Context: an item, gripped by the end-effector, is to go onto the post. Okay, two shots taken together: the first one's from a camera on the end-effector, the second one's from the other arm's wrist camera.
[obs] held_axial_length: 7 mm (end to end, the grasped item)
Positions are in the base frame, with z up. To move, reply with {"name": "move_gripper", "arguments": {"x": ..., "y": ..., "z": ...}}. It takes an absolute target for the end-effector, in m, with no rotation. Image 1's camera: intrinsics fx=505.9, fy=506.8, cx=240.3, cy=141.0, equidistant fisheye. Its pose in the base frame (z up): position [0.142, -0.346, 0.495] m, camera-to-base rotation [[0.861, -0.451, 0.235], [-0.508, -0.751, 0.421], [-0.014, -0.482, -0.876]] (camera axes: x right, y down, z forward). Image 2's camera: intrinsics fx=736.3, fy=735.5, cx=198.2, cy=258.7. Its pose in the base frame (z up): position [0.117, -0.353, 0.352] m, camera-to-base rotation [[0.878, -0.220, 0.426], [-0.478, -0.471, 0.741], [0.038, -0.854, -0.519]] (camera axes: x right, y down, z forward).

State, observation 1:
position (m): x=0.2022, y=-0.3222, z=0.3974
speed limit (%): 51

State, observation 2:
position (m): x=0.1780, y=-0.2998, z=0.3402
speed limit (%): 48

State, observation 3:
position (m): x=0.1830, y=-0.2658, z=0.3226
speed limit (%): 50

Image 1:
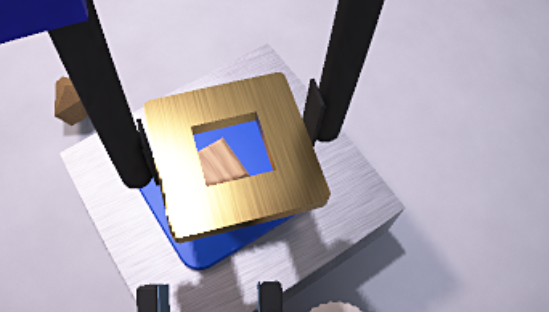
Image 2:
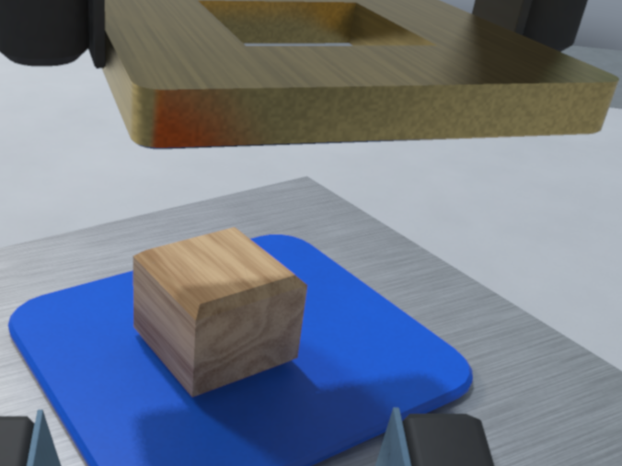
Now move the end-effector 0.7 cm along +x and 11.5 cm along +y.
{"name": "move_gripper", "arguments": {"x": 0.1900, "y": -0.1508, "z": 0.3226}}
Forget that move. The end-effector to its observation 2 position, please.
{"name": "move_gripper", "arguments": {"x": 0.1780, "y": -0.2998, "z": 0.3402}}
